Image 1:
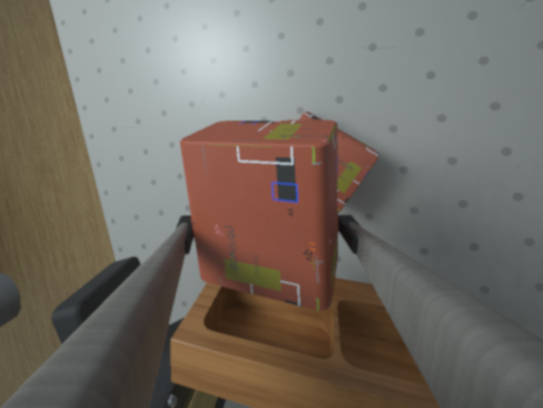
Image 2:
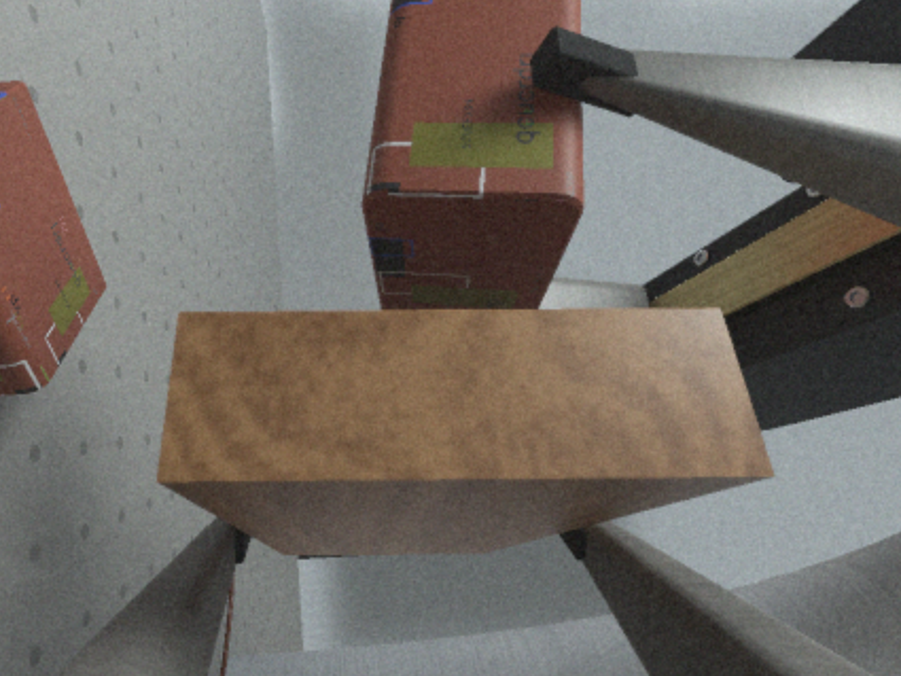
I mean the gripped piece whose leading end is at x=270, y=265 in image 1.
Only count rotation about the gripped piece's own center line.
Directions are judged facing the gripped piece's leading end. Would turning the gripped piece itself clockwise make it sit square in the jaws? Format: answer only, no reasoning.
yes

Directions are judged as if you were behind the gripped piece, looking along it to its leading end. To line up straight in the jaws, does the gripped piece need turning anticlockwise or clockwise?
anticlockwise

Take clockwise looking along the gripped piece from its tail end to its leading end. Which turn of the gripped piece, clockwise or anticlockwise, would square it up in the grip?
anticlockwise

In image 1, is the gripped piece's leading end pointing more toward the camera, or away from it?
away
